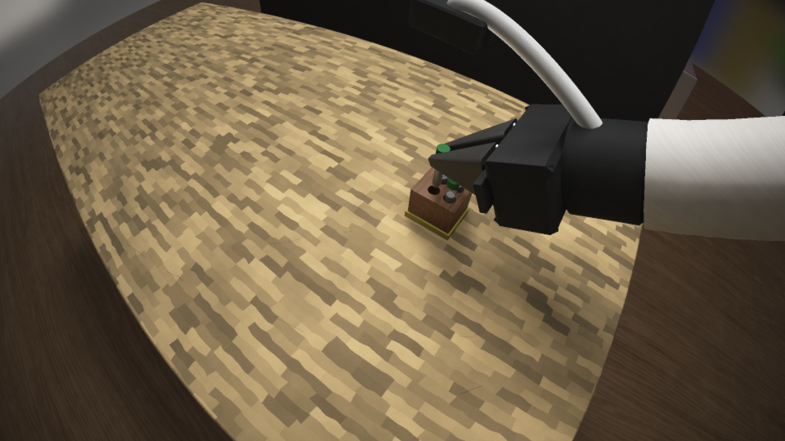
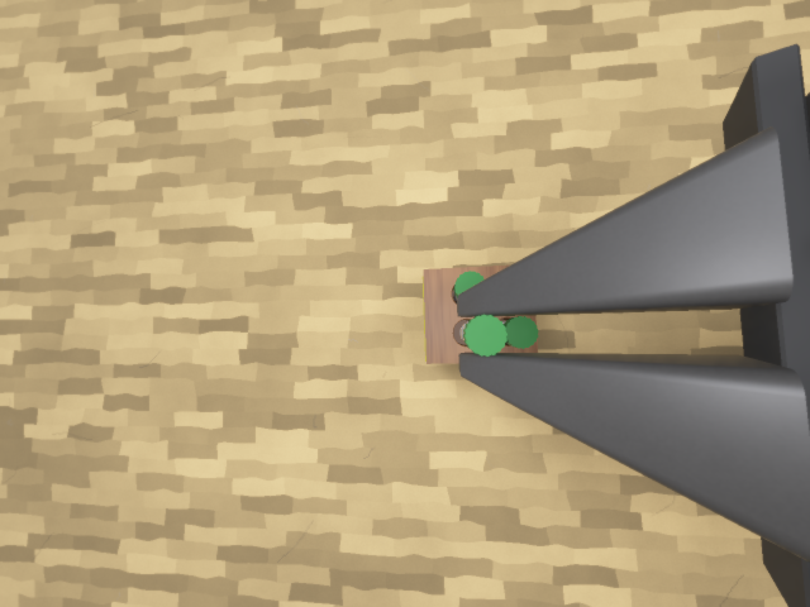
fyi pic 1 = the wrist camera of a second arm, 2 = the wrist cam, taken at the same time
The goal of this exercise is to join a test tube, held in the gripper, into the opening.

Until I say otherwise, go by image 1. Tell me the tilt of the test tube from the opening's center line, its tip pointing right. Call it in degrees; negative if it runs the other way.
0.0
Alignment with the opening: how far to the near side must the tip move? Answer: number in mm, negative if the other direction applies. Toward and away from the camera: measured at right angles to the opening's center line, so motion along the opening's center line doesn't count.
0
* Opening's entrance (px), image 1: x=434, y=190
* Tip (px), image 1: x=436, y=184
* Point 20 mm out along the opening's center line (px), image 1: x=437, y=174
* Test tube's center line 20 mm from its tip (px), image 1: x=439, y=168
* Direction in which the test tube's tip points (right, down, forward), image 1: [-0.05, 0.61, 0.79]
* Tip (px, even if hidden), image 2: x=471, y=332
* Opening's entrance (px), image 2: x=467, y=332
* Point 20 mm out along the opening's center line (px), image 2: x=471, y=333
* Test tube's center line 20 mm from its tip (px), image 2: x=476, y=333
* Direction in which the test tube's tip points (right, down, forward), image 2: [0.10, 0.07, 0.99]
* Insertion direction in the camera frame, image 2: [0.10, 0.07, 0.99]
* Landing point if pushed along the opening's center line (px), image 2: x=469, y=332
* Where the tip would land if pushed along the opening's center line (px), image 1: x=434, y=190
